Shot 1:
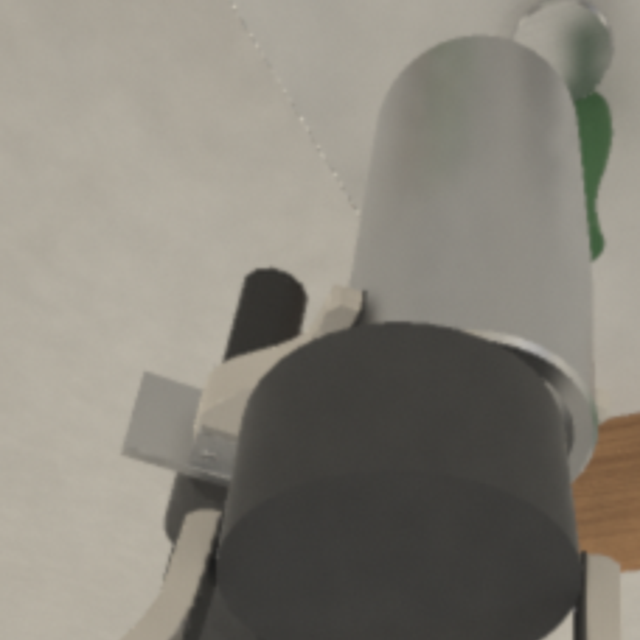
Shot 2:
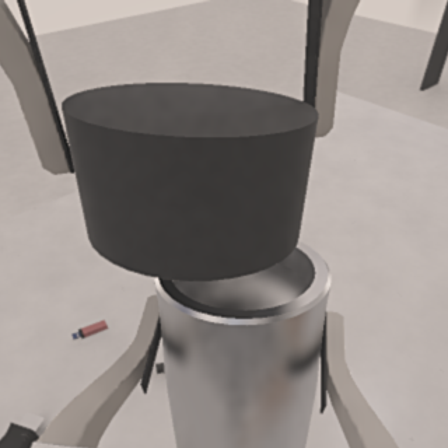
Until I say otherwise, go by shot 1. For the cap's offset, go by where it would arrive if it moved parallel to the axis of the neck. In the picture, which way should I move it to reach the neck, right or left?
right
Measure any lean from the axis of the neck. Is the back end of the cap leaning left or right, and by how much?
Right, 2.8°
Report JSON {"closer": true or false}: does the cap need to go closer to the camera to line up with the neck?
{"closer": false}
